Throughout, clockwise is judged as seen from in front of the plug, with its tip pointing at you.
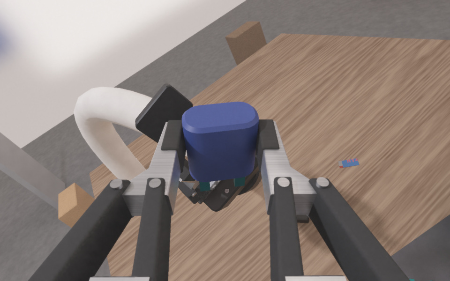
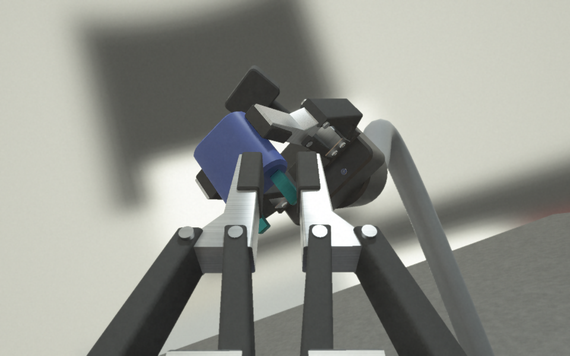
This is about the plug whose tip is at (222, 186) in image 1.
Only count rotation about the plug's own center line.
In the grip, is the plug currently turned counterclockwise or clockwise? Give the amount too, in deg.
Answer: clockwise, 9 degrees
